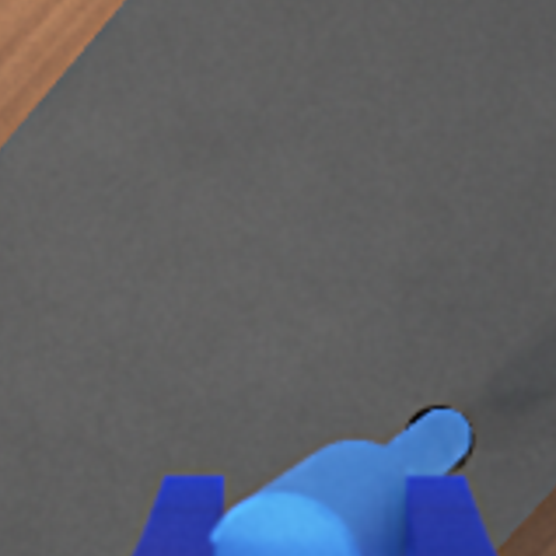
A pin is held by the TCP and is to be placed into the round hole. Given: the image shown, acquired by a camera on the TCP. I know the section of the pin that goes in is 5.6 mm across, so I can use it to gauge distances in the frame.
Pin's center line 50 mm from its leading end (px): (348, 517)
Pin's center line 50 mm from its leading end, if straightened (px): (414, 516)
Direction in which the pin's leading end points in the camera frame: [0.21, -0.15, 0.97]
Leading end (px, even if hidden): (444, 435)
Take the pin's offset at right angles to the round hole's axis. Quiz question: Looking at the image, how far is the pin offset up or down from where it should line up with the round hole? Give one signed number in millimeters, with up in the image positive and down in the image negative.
+1 mm
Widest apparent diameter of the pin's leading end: 47 px
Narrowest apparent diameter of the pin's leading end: 46 px
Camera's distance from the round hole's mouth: 25.4 cm
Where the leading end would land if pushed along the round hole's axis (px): (446, 428)
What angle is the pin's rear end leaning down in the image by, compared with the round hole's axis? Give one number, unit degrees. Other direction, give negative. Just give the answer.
0
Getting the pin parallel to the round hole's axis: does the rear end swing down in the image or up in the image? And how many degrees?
0 degrees
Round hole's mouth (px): (438, 440)
